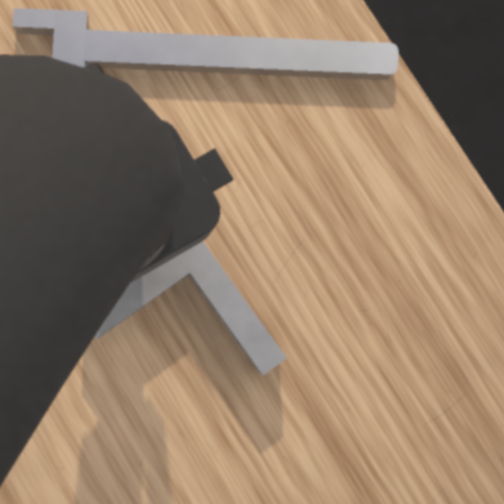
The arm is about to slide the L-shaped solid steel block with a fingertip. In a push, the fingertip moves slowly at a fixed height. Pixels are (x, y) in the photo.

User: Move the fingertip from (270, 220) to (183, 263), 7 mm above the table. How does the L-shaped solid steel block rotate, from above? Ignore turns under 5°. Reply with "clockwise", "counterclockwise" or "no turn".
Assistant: counterclockwise
